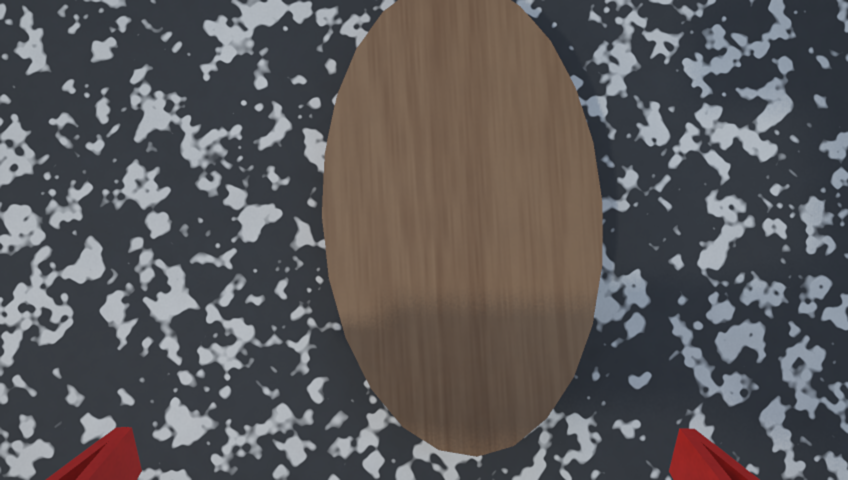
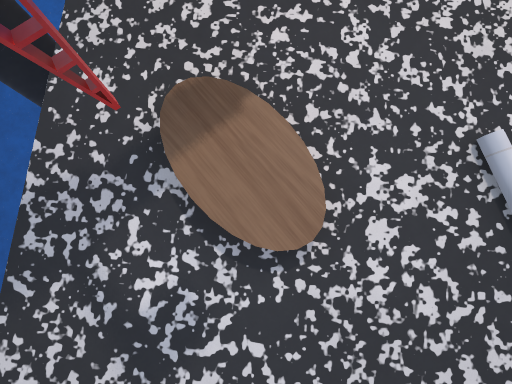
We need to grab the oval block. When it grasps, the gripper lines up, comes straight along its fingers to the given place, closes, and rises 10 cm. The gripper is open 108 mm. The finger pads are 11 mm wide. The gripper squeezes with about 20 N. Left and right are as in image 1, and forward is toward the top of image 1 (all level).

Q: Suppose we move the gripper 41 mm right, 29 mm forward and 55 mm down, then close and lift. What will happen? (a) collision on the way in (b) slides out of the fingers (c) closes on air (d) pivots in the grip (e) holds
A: a
